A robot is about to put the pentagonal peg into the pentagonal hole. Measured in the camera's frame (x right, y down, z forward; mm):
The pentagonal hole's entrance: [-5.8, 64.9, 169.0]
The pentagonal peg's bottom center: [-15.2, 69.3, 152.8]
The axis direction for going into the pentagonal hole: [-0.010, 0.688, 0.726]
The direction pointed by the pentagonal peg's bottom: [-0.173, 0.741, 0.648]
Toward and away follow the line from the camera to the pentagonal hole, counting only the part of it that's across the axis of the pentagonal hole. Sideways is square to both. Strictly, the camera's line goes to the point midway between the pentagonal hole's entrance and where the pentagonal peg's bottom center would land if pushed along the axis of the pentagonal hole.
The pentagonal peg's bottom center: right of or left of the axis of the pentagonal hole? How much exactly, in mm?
left, 11.3 mm

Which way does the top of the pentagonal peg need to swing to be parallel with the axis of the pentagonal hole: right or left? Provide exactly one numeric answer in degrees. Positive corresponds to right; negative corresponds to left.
-10

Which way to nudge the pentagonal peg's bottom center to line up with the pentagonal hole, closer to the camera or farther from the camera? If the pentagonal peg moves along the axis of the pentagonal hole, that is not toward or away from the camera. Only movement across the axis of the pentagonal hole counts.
farther

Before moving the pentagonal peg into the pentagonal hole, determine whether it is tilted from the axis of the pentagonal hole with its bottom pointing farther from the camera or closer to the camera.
closer
